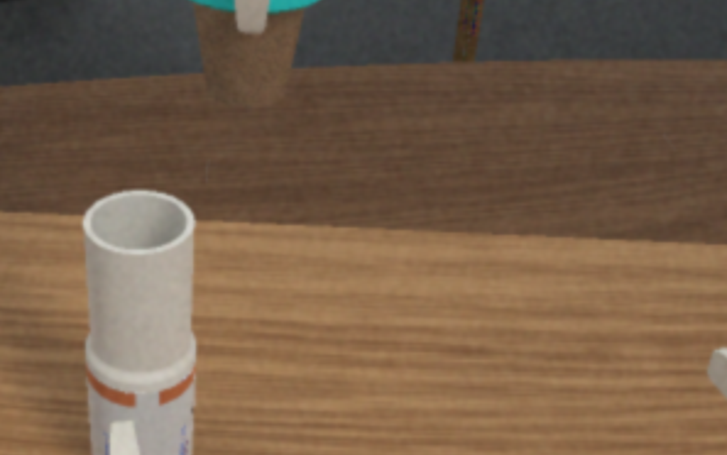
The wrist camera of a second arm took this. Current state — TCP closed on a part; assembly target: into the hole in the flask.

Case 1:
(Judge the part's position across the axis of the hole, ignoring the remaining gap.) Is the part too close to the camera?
Yes.
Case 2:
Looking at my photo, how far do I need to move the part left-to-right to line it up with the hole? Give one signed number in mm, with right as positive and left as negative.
-25.7 mm
